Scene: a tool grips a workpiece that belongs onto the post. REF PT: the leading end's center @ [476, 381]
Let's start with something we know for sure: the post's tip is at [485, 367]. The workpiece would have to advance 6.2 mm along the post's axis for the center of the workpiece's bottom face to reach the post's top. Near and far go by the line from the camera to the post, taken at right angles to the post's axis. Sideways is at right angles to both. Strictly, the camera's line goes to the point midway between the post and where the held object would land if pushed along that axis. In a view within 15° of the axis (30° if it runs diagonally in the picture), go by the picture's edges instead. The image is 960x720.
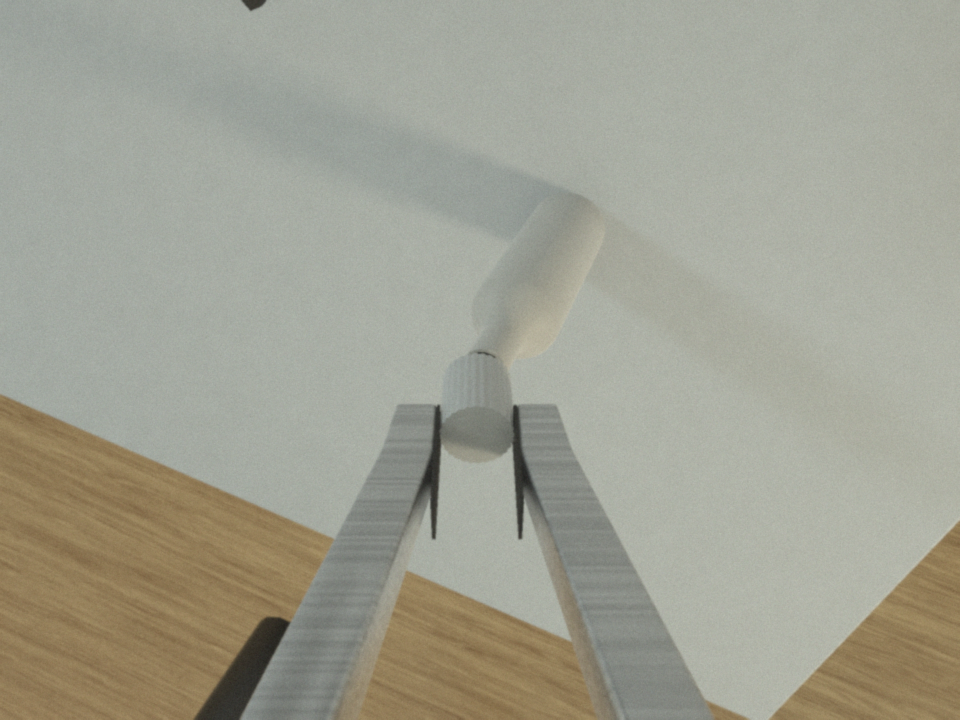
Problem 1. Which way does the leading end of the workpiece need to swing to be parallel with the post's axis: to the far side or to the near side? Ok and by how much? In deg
Near side, 9°

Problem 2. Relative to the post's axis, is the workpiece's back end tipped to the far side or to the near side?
Near side

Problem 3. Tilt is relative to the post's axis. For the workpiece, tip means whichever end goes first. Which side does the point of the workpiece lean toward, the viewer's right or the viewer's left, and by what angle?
The viewer's left, 18°

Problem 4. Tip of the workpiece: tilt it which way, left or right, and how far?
18° to the right

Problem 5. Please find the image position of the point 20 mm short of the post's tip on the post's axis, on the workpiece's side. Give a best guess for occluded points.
[457, 413]

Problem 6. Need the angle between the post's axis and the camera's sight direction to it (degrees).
40°

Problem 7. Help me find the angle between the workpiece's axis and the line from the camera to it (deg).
37°

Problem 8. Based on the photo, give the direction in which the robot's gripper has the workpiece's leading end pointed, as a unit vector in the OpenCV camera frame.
[0.00, -0.57, 0.82]

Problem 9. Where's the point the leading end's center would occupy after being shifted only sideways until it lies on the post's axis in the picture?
[477, 380]

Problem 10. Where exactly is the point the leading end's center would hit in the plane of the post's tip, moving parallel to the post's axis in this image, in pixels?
[484, 367]
